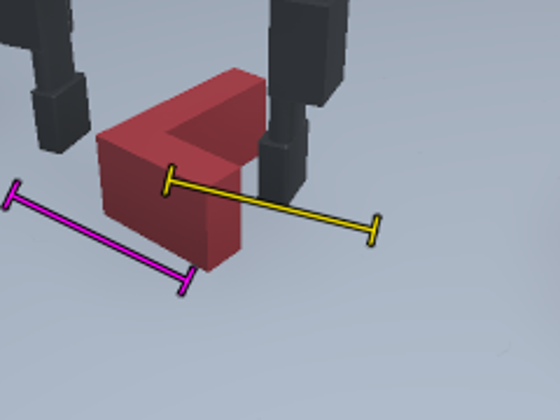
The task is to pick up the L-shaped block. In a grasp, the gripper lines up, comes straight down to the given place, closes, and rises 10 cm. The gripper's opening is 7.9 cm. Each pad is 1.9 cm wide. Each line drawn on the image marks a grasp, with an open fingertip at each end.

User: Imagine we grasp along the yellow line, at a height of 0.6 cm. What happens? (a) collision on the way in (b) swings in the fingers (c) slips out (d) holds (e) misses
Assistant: a
